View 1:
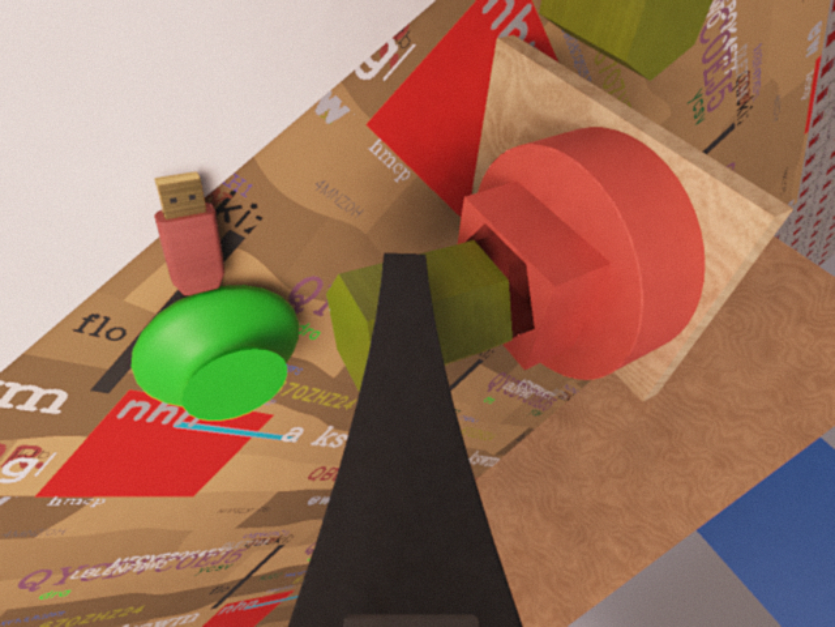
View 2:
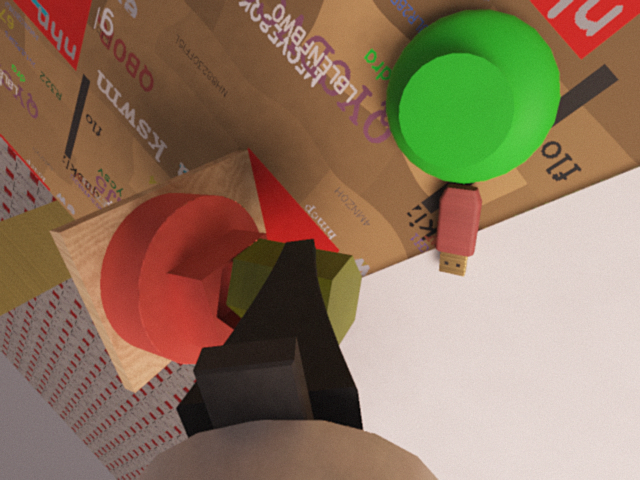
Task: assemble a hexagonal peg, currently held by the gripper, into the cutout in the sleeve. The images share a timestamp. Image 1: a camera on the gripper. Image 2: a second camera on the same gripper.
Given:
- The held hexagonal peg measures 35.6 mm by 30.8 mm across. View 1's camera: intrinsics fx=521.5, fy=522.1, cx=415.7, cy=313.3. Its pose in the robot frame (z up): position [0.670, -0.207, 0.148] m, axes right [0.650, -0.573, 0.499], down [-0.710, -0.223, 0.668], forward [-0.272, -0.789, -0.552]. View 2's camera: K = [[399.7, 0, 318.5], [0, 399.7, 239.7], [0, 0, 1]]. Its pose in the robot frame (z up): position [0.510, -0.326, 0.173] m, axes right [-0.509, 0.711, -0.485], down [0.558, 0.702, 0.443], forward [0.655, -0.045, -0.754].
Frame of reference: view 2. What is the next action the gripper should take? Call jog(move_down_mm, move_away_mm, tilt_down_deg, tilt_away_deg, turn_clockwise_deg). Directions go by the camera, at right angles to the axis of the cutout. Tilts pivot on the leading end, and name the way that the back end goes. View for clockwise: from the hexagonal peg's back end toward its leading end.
jog(5.1, 2.2, -2, -5, 0)
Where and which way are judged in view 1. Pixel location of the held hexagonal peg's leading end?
[478, 298]
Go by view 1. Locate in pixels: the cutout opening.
[494, 285]
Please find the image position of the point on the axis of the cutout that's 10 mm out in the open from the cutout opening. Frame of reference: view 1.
[466, 296]
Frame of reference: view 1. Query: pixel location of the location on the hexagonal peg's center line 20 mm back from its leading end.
[420, 315]
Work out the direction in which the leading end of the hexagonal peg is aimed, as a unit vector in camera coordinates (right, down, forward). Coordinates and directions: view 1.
[0.88, -0.26, 0.40]
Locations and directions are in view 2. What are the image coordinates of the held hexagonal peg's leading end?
[252, 280]
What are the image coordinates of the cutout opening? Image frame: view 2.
[246, 291]
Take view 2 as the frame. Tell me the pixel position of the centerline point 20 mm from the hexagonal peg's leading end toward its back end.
[294, 290]
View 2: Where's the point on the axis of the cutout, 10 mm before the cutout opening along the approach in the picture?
[265, 295]
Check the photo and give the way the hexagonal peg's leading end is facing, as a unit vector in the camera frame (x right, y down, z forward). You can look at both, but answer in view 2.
[-0.89, -0.15, 0.43]
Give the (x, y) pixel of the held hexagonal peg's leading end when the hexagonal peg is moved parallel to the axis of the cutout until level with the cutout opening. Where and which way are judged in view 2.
[245, 278]
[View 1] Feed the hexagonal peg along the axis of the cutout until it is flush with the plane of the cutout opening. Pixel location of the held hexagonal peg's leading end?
[489, 294]
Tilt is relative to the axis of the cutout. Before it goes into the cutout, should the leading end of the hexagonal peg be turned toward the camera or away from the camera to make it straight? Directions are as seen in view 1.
toward
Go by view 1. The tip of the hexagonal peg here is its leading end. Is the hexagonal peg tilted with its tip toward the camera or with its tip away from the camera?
It's tilted 2° with its tip away from the camera.
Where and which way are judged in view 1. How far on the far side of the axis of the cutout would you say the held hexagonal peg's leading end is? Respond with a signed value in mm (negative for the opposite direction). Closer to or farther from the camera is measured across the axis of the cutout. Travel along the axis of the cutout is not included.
5.2
